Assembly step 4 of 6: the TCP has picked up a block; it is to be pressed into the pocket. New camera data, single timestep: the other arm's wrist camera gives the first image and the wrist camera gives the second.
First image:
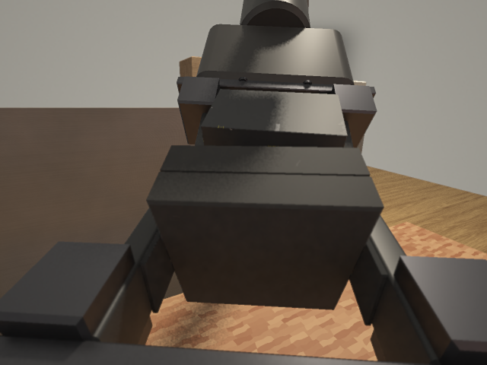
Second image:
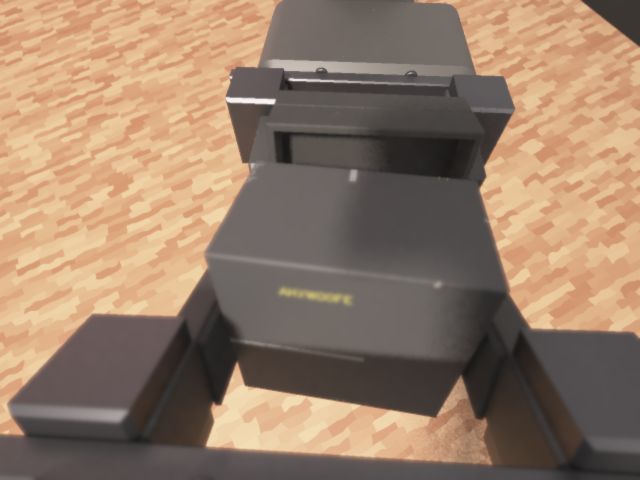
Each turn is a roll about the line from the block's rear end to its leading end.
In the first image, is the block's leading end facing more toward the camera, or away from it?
Toward
